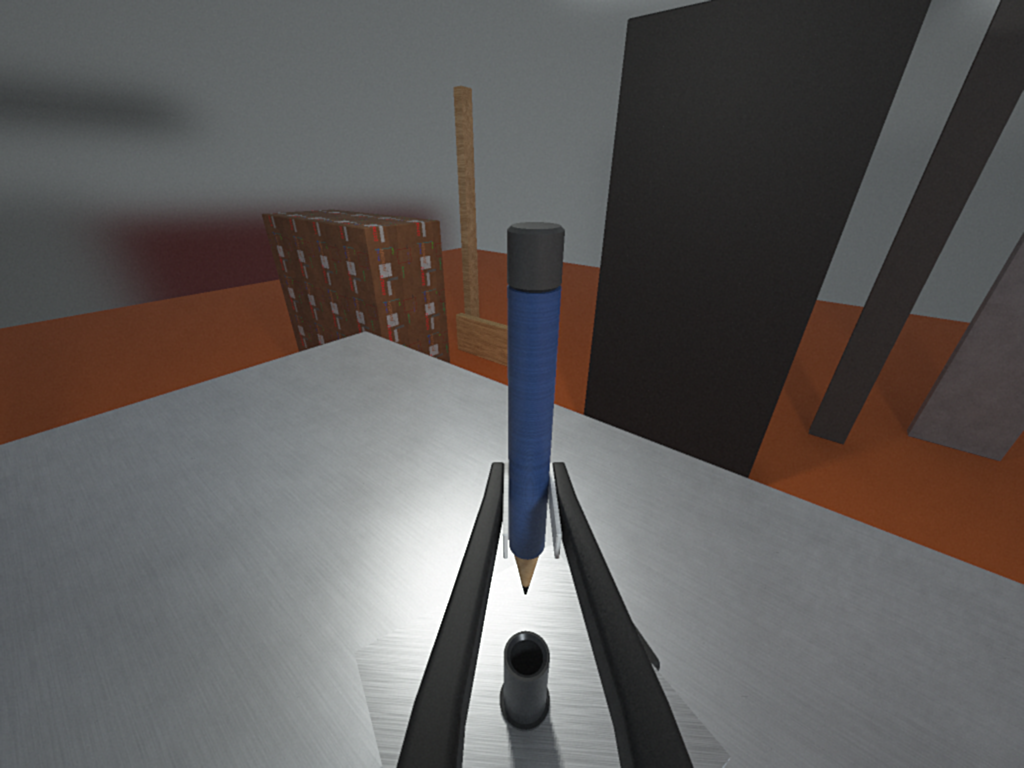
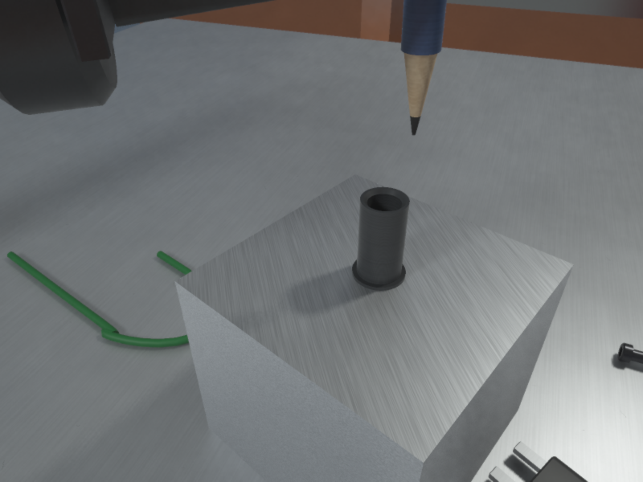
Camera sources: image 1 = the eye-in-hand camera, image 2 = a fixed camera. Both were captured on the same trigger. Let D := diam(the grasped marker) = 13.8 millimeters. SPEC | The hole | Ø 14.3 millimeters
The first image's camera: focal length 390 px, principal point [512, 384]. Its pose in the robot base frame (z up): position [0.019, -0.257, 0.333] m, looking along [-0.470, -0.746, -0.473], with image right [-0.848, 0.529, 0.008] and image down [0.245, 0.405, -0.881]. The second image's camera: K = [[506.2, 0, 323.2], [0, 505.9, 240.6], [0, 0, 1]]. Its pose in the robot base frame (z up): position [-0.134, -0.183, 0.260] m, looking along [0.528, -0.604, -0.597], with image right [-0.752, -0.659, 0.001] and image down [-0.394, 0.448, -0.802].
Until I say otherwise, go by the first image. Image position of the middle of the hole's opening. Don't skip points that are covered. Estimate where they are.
[526, 654]

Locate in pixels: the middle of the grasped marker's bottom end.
[525, 593]

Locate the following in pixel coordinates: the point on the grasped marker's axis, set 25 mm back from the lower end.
[526, 555]

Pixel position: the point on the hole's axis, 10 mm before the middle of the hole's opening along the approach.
[527, 641]

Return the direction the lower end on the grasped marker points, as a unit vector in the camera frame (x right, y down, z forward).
[0.00, 0.87, 0.50]

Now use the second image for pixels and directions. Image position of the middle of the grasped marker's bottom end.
[413, 134]

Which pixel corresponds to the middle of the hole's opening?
[384, 199]

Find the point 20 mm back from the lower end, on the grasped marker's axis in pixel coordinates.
[418, 82]

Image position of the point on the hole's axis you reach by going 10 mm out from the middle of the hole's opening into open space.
[386, 178]

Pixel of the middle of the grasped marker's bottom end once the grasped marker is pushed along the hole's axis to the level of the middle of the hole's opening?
[406, 194]

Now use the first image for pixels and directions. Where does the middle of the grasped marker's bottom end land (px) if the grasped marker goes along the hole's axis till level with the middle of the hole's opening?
[524, 630]

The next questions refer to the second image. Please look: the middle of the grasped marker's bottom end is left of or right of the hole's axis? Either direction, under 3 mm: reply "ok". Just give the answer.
Right

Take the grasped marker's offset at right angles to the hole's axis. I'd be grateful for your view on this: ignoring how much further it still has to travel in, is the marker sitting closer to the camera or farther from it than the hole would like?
farther

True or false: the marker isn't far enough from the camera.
False

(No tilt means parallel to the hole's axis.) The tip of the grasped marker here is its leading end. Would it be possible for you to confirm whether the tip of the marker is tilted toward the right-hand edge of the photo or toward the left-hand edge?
It is tilted toward the right-hand edge.

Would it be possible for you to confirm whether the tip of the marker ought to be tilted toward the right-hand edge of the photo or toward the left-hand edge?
It ought to be tilted toward the left-hand edge.

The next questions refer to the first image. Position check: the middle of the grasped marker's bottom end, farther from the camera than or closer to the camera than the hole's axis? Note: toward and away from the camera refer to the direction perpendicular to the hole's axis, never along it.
Farther

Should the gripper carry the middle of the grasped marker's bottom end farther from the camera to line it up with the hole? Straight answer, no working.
No
